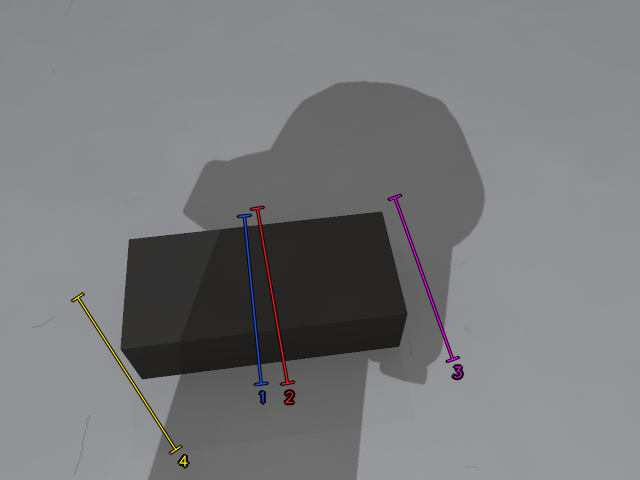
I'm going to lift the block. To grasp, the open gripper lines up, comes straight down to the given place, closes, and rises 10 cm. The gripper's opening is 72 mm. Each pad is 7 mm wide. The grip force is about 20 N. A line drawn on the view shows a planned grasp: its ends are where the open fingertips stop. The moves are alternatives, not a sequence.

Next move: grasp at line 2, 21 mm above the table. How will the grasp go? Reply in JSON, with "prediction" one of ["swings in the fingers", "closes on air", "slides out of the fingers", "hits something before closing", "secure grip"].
{"prediction": "secure grip"}

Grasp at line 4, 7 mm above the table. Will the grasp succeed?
No

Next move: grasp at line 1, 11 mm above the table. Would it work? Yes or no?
Yes
